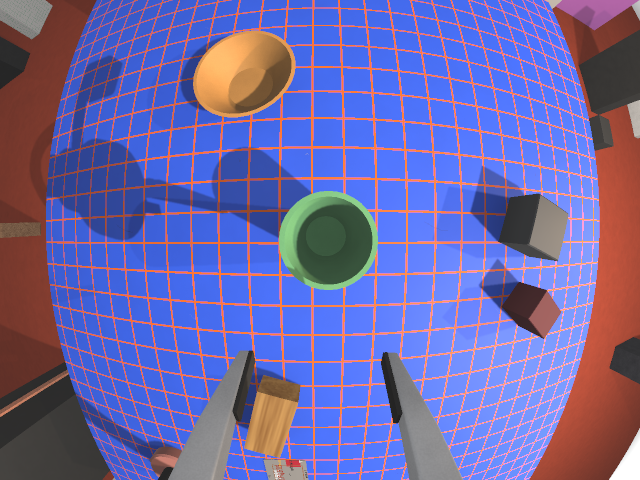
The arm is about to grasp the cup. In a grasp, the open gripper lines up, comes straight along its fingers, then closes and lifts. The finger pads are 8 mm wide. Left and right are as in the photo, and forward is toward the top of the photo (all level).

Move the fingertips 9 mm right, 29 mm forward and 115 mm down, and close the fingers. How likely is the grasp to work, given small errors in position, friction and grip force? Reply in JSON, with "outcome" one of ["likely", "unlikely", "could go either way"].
{"outcome": "unlikely"}

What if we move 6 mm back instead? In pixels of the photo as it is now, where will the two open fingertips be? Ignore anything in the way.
[255, 366] and [380, 367]

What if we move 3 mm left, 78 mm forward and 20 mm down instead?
[253, 197] and [372, 198]
